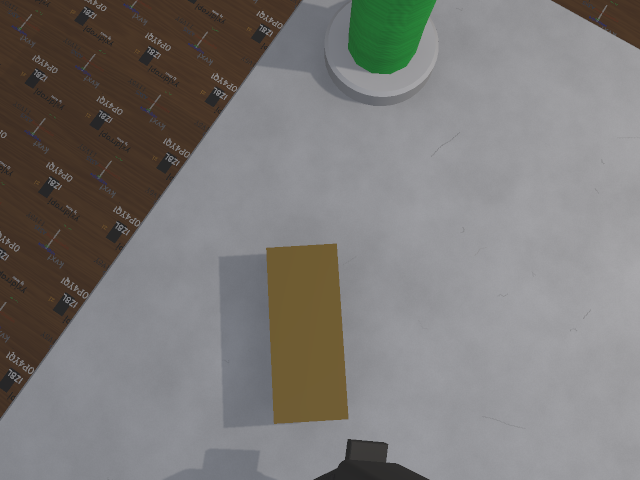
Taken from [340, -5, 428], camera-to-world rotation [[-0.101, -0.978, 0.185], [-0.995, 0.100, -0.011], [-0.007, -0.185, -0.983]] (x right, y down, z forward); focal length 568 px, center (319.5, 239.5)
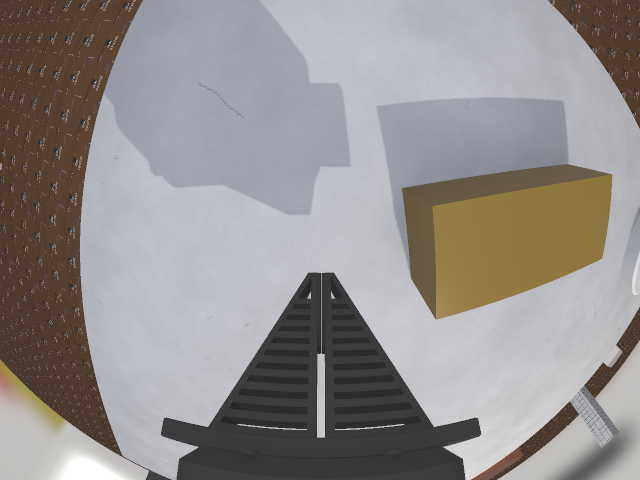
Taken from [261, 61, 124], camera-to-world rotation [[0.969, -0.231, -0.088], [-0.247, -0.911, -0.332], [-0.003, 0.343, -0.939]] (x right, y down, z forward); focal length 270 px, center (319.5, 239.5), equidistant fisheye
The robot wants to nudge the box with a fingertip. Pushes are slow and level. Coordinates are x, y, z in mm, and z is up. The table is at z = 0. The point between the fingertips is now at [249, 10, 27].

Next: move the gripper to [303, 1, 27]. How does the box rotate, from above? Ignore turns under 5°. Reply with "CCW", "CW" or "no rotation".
no rotation

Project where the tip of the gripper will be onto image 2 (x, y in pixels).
[447, 268]

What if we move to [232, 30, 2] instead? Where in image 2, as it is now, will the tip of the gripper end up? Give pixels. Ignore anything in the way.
[276, 226]

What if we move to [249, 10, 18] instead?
[322, 269]
